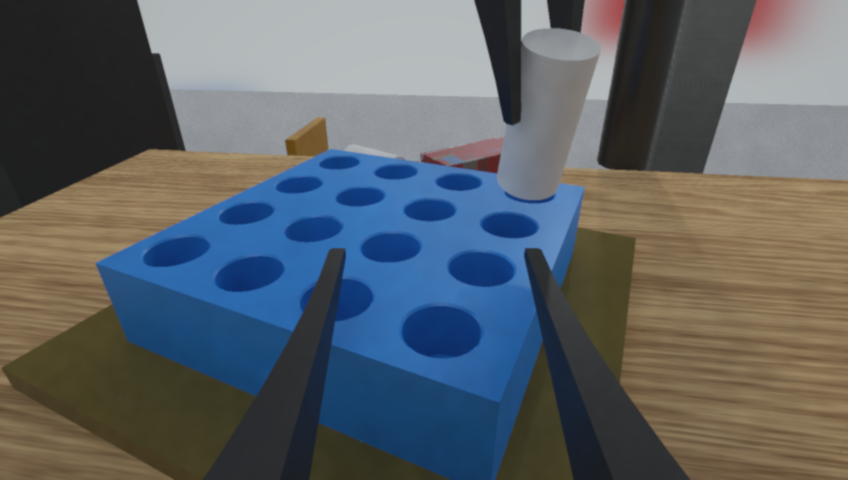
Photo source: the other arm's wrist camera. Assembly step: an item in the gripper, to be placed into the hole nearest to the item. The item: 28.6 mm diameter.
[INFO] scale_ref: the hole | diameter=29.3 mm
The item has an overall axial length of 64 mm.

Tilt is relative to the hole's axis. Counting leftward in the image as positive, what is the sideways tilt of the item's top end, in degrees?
-6°

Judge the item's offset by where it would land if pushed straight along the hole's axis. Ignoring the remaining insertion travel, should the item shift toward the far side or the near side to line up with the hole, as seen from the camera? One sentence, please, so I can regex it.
It should shift toward the far side.

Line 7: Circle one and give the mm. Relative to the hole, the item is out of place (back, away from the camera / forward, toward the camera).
Forward, toward the camera, 13 mm

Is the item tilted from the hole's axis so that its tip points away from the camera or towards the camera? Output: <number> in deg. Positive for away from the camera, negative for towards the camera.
+16

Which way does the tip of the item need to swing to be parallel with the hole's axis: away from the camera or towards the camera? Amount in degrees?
Towards, 16°
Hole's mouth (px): (509, 224)
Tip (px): (527, 180)
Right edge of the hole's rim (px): (537, 226)
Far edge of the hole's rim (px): (510, 212)
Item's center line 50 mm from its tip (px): (552, 78)
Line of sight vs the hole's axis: 63°
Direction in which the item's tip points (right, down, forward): [-0.03, 0.70, 0.72]
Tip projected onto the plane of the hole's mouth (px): (521, 236)
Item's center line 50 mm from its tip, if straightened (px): (540, 67)
